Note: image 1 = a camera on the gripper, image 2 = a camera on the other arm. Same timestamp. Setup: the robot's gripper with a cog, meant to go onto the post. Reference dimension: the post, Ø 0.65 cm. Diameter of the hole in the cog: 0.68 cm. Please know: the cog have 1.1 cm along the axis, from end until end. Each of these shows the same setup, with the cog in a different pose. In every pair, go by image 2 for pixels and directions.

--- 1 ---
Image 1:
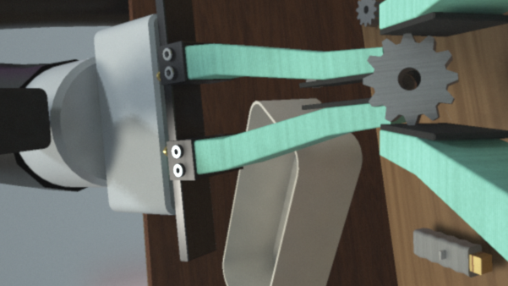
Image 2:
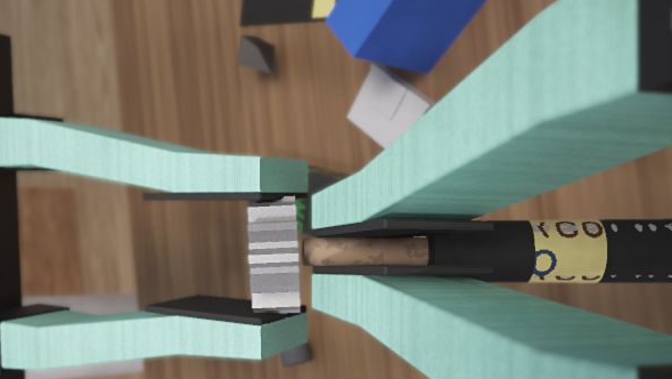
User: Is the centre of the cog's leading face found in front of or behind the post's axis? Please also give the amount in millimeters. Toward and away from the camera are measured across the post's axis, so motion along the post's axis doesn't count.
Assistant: 2.7 mm behind
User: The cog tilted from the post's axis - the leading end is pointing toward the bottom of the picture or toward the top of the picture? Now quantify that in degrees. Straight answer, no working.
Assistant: 2 degrees up
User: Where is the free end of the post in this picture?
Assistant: (302, 252)
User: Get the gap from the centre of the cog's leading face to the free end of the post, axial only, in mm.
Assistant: 1.4

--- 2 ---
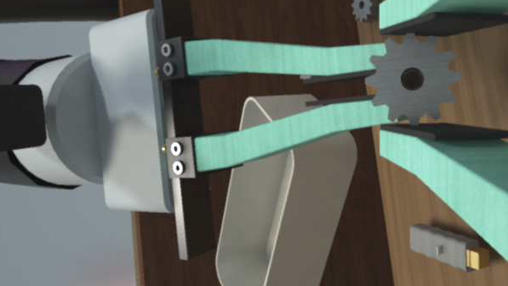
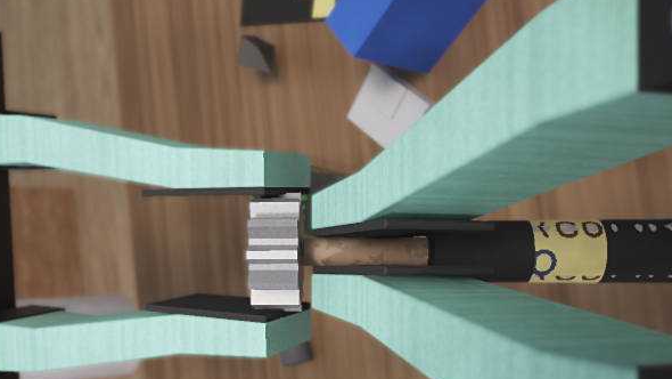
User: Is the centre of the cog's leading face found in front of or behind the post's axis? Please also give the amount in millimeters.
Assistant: 0.0 mm
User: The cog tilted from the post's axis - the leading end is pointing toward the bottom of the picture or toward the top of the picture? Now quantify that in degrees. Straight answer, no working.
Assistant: 0 degrees
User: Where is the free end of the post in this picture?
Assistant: (302, 252)
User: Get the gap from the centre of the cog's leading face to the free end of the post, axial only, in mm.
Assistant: 0.4

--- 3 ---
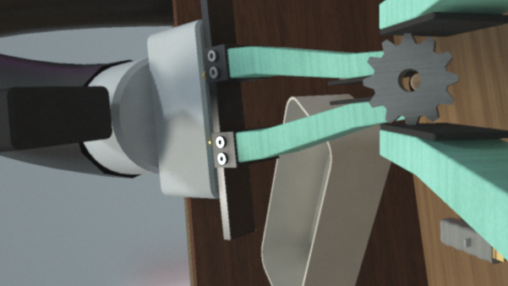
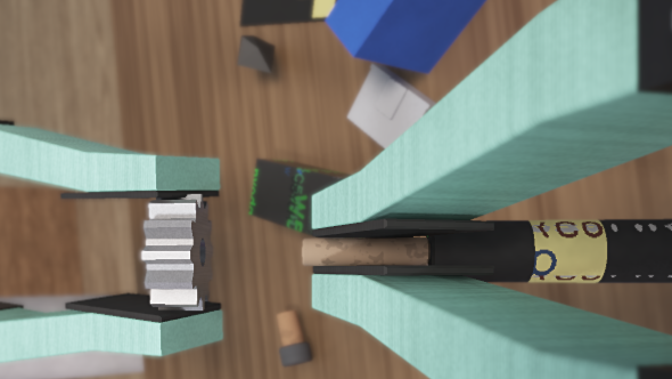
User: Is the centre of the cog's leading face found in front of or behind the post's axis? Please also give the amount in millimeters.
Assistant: 0.0 mm
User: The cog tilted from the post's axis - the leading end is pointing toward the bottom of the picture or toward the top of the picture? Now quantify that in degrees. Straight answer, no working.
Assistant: 0 degrees
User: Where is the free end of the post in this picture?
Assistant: (302, 252)
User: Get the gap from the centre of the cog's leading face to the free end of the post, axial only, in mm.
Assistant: 23.8
